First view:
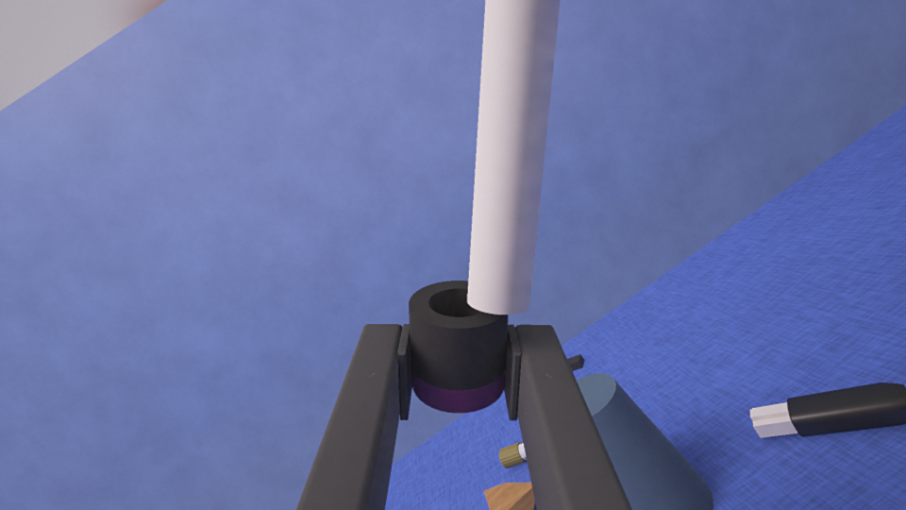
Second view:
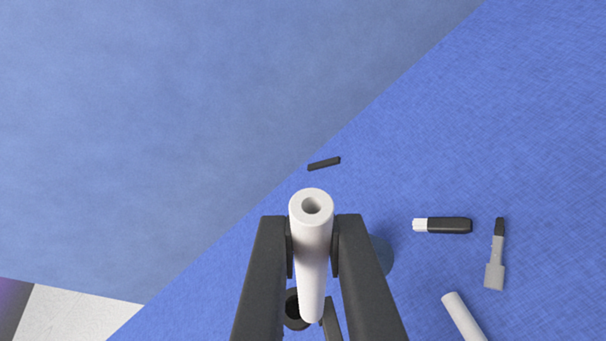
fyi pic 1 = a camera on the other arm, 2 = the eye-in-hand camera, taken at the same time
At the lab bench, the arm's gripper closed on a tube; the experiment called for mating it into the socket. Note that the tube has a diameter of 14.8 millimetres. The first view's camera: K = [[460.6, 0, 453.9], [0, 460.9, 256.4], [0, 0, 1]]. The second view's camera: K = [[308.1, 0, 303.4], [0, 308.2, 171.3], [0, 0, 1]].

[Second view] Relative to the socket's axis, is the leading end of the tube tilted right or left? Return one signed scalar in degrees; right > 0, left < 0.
-1

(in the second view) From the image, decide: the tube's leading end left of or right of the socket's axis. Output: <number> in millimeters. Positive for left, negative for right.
-10.2

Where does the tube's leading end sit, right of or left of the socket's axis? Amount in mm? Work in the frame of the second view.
10.2 mm right

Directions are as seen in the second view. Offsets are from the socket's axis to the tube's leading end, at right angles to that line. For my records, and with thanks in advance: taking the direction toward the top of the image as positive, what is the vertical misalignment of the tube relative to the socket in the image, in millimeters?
-2.4 mm

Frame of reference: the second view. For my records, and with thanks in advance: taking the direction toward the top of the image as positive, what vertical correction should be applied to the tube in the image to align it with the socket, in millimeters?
+2.4 mm

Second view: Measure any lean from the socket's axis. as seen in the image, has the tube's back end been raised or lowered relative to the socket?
it's been raised.
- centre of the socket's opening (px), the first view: (458, 302)
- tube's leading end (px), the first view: (498, 302)
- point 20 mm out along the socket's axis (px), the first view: (458, 225)
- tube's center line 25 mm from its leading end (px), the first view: (506, 197)
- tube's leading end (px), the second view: (311, 310)
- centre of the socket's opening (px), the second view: (295, 306)
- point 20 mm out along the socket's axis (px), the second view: (293, 302)
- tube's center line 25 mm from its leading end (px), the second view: (311, 298)
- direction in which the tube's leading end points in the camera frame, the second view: [0.02, 0.63, 0.78]
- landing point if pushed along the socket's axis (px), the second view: (311, 310)
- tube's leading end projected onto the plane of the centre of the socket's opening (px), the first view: (498, 311)

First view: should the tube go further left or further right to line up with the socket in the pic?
further left

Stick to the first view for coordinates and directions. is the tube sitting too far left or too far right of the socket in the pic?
too far right
